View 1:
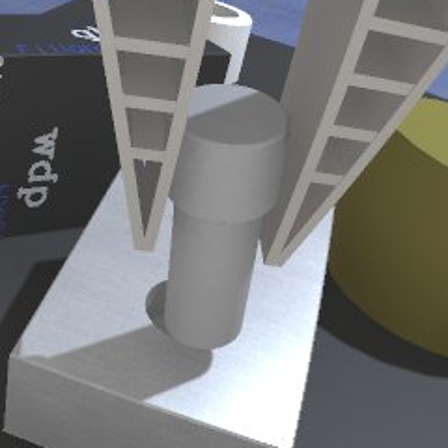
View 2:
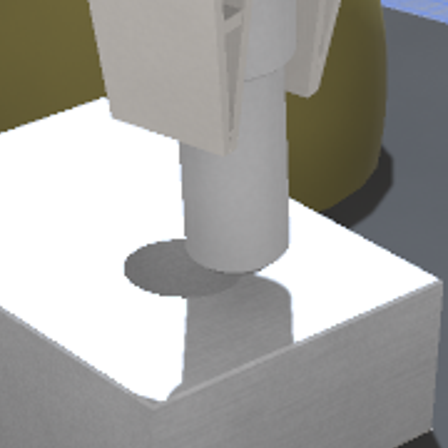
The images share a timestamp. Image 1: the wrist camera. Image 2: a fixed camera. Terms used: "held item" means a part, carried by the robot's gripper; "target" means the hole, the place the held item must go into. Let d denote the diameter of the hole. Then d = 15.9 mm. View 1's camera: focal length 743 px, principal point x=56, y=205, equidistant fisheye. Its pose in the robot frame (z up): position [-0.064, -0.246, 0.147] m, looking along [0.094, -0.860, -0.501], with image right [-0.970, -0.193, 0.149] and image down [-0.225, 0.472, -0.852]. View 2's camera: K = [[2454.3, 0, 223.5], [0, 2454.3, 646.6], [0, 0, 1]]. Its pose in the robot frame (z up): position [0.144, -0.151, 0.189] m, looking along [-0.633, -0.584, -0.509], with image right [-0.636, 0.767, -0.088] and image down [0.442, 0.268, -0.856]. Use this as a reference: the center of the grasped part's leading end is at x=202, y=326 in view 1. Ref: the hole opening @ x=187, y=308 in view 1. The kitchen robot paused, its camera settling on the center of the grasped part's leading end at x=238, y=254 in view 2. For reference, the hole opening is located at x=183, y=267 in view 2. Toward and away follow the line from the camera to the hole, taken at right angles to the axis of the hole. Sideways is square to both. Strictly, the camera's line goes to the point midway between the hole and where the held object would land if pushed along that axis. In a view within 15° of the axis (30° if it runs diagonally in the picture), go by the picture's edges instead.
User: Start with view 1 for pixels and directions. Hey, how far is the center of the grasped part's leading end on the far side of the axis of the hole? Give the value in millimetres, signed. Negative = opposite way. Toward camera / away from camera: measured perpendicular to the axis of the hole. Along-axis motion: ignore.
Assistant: -7

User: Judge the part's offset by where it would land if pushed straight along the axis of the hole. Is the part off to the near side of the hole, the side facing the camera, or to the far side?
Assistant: near

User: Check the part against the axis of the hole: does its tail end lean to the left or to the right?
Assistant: Left

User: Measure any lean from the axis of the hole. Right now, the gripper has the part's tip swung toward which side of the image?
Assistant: Right
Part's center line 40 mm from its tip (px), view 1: x=228, y=131
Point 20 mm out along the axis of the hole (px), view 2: x=184, y=127
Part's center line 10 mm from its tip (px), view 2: x=235, y=188
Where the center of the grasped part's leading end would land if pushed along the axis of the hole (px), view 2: x=237, y=278
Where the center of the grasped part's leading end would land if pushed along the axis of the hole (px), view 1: x=197, y=340
